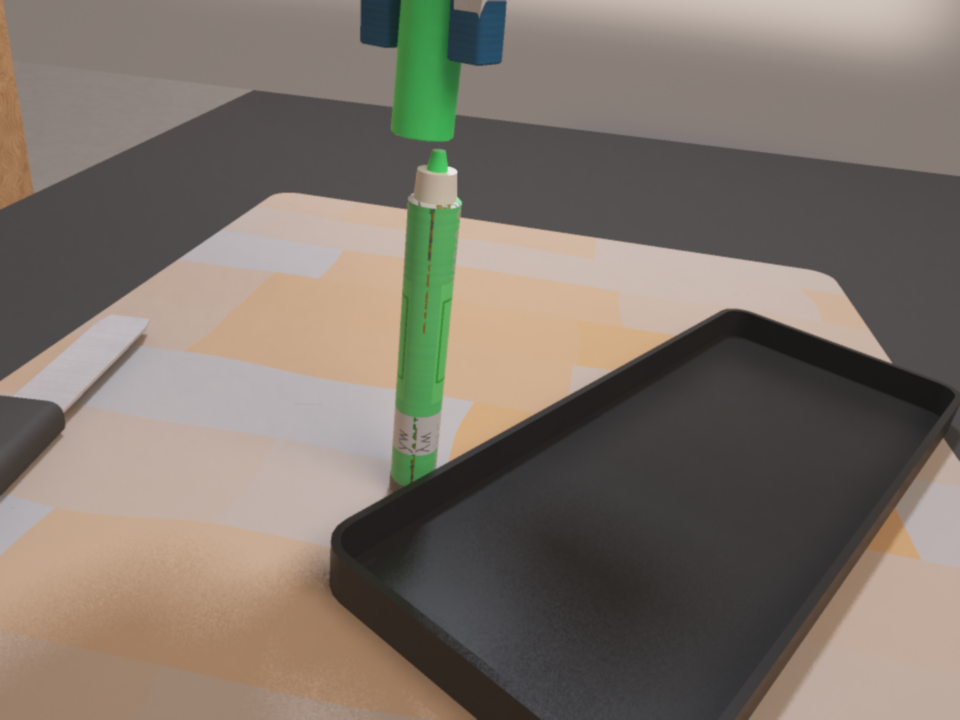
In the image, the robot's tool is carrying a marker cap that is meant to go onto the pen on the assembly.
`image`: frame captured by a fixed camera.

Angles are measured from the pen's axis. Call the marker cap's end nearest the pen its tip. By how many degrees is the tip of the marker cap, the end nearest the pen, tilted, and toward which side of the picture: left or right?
2° to the left
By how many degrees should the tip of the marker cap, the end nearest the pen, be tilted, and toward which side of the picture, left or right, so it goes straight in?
2° to the right
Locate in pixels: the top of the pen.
(438, 150)
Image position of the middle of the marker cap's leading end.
(422, 134)
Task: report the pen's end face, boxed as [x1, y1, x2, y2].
[432, 148, 445, 152]
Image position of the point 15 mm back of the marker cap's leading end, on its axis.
(428, 71)
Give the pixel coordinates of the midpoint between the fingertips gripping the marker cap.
(428, 52)
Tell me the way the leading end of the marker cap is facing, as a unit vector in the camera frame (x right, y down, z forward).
[-0.13, 0.88, 0.46]
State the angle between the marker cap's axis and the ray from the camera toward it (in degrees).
78
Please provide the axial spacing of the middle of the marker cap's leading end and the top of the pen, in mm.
3.6
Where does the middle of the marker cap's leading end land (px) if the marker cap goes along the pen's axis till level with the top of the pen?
(421, 148)
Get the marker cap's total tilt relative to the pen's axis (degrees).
2
